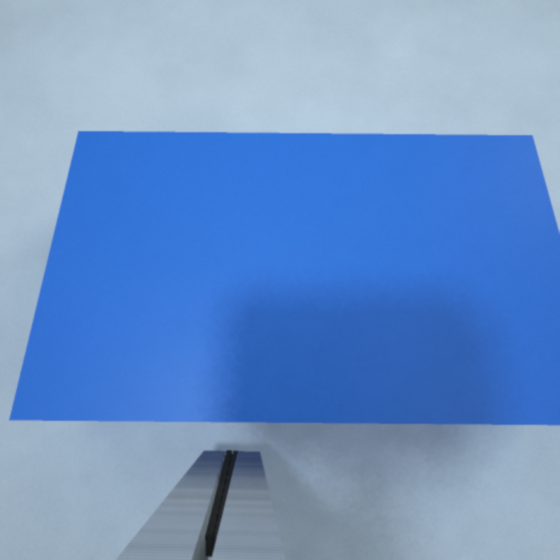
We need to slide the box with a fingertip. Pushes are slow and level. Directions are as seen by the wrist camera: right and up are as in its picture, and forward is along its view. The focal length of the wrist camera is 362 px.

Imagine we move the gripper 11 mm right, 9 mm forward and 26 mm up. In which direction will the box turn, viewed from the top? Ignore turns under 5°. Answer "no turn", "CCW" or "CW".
no turn
